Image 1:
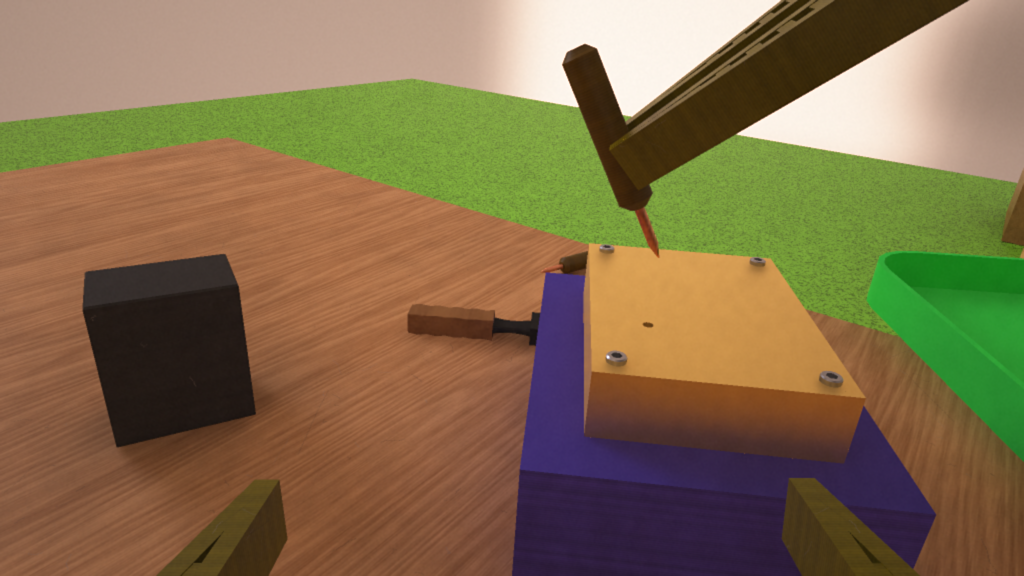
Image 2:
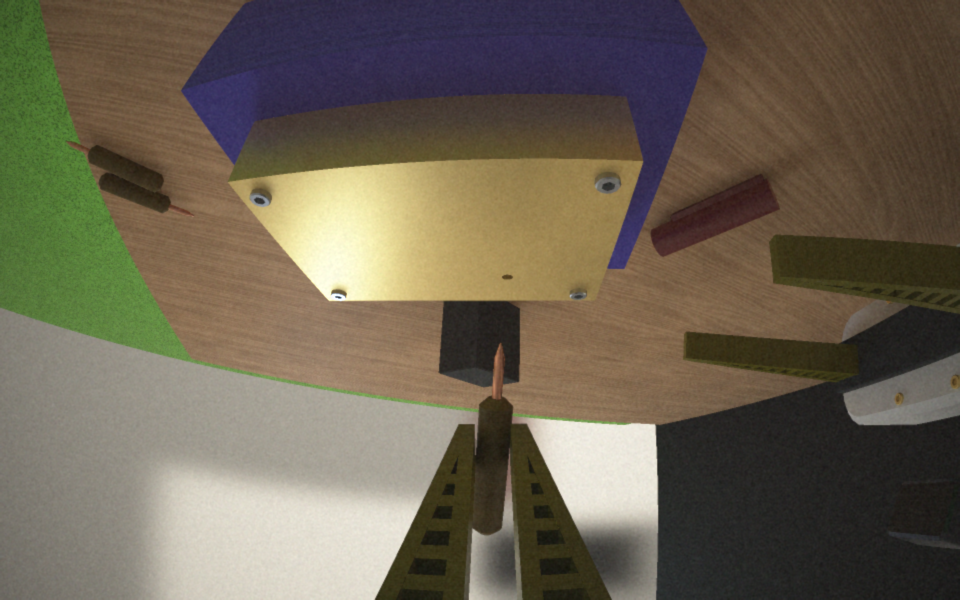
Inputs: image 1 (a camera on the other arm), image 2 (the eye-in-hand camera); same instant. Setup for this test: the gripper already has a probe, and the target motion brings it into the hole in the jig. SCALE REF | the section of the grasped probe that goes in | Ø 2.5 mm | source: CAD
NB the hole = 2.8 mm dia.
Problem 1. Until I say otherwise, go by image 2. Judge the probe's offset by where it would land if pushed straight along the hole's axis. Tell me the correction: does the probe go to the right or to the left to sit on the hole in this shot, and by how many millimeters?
To the right, 1.4 millimeters
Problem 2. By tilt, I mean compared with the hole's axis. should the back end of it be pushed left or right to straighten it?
right
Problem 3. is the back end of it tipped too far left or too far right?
left
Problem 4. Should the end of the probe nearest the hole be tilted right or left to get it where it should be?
left
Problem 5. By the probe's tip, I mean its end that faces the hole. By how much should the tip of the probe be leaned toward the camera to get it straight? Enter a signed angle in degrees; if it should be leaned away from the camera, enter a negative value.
-28°
